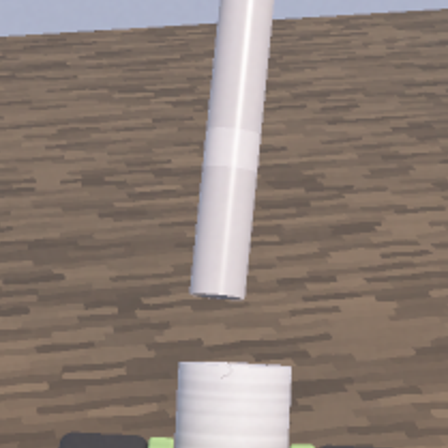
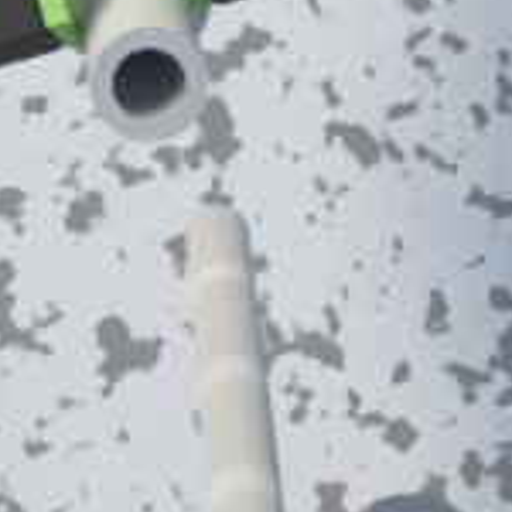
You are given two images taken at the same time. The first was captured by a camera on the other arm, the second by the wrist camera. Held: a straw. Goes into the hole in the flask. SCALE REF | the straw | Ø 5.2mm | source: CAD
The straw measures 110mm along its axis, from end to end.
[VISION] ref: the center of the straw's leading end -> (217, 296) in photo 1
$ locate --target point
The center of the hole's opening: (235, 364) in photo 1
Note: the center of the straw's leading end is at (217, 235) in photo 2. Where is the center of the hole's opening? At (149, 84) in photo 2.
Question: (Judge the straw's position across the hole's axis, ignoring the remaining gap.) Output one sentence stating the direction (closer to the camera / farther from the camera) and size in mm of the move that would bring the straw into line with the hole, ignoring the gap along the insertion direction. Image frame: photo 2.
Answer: Move it 12.2 mm closer to the camera.
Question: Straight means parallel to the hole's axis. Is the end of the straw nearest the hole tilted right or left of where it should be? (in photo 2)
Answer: right
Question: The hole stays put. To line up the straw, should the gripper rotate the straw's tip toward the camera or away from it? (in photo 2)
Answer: Rotate the tip 4° away from the camera.
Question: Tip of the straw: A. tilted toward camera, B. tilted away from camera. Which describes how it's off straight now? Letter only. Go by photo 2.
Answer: A
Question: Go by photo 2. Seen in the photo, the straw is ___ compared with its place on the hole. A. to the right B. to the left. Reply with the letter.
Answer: A
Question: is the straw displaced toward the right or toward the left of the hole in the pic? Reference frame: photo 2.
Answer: toward the right
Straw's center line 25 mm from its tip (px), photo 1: (243, 37)
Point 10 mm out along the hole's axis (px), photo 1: (240, 249)
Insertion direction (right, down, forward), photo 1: [-0.05, 1.00, -0.07]
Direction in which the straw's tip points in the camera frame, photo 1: [-0.10, 0.99, -0.14]
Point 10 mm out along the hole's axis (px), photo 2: (154, 114)
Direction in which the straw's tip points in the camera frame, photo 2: [-0.09, -0.38, 0.92]
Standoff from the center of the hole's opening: 5.9 mm
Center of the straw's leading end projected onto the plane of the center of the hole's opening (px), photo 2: (212, 215)
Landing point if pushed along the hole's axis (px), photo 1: (213, 359)
